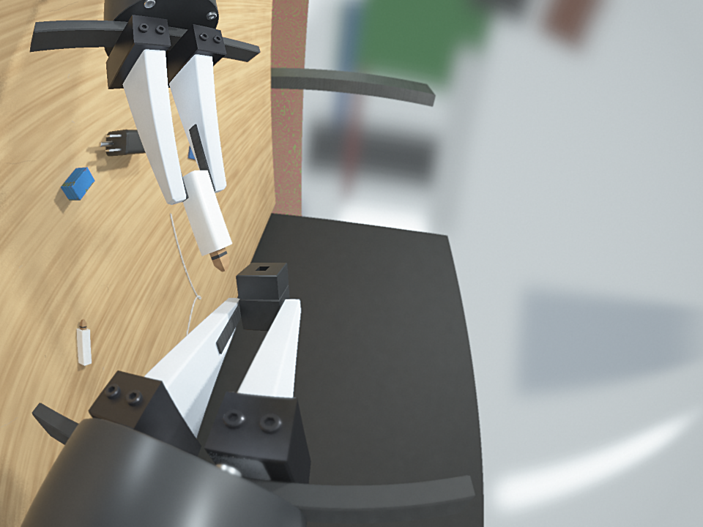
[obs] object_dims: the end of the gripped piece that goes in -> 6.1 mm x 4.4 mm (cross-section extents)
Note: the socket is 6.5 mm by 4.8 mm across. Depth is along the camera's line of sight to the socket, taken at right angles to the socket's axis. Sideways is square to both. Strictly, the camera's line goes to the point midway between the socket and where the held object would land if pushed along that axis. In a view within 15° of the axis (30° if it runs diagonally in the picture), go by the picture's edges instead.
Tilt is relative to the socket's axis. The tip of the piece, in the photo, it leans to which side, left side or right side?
right

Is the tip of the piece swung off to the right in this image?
Yes.

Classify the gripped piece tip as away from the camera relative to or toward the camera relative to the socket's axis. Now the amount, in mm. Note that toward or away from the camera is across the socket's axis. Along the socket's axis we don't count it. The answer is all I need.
Toward, 2.4 mm

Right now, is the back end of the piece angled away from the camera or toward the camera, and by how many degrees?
Away from the camera, 8 degrees

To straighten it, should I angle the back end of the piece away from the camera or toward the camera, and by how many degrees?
Toward the camera, 8 degrees

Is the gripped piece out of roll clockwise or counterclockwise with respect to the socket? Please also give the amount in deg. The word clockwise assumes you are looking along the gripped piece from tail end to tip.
Hard to tell from this view: somewhere between 16° clockwise and 18° counterclockwise. I'd look again from closer, or from another side.

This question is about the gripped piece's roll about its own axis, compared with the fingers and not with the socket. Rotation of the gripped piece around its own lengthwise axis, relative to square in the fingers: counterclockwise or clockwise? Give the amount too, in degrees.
Unclear from this view: probably between 1° counterclockwise and 34° counterclockwise. I'd look again from closer, or from another side.
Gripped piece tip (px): [225, 270]
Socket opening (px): [262, 268]
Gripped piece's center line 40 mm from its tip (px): [193, 180]
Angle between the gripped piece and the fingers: 0°
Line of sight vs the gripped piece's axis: 84°
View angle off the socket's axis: 74°
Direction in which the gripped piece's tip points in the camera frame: [0.30, 0.92, 0.24]
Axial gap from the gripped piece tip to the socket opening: 1.5 mm
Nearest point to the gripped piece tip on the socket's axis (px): [262, 265]
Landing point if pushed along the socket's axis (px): [225, 274]
